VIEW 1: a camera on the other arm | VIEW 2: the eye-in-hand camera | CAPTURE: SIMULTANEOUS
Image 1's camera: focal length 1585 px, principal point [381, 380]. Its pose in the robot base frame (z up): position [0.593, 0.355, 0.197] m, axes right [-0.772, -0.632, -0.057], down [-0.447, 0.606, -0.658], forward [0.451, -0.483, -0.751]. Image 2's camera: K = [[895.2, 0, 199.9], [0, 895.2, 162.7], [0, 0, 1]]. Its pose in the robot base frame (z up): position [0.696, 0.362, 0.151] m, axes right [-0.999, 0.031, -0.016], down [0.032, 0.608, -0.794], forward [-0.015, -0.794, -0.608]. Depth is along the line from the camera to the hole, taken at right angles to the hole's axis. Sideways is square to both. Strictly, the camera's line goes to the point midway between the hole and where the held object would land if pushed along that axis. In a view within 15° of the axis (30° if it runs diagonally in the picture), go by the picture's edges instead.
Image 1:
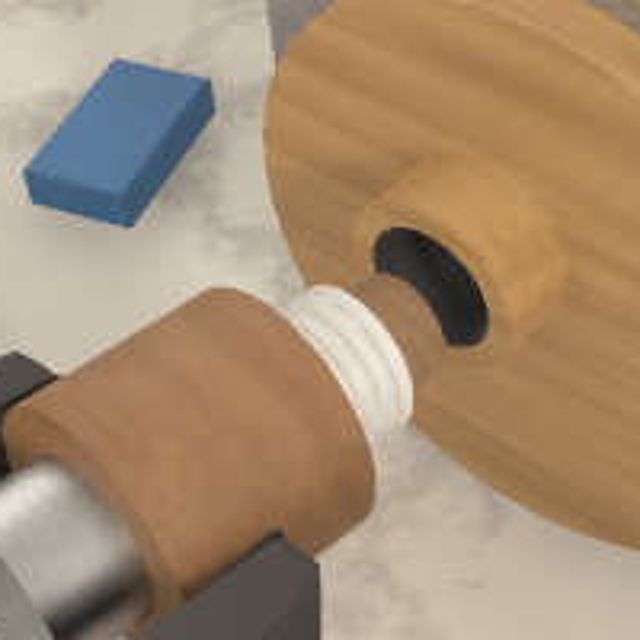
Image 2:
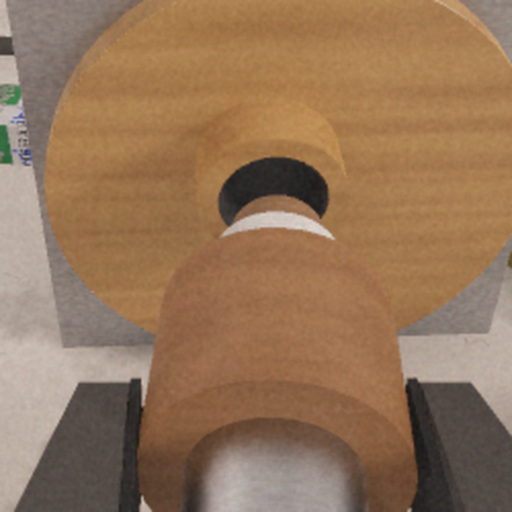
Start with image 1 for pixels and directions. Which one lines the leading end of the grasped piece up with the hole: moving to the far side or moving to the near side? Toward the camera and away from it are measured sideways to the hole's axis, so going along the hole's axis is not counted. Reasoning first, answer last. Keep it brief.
Image 1: tip at [404, 324], hole at [429, 288]
Image 2: tip at [277, 231], hole at [273, 201]
Let g be the gap along the axis, d the offset away from image 1's camera, and s the offset downward in image 1
s ≈ 1.1 mm
In image 1 it looks 5.3 mm out along the axis: 0.84 g + 0.54 d = 5.3
In image 2 it looks -0.1 mm across the axis (right is positive): -0.65 d + 0.76 s = -0.1
Solving: g = 5.4 mm, d = 1.4 mm
Answer: near side

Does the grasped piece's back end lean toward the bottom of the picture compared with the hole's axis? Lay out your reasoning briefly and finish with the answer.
Tip at [404, 324]
50 mm back along its center line: [77, 546]
If it were straight, that would be at [116, 596]
The difference has a component of 62.4 px toward the top of the picture
At about 9.24 px/mm, that's 62.4 / 9.24 = 6.8 mm
Its back end leans asin(6.8 / 50) = 8° that way, so its tip points toward the bottom of the picture
Answer: no
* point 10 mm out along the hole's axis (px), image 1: [378, 336]
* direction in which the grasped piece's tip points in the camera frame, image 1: [0.72, -0.50, 0.49]
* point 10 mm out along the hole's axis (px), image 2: [279, 242]
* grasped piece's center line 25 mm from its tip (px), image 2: [275, 340]
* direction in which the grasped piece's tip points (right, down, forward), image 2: [0.08, -0.54, 0.84]
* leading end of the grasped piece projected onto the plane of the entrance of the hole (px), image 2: [274, 209]
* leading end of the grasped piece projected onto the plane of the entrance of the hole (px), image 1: [431, 299]

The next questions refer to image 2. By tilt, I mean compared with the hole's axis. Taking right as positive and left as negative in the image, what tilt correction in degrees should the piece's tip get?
-5°

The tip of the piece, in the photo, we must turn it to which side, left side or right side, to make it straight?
left
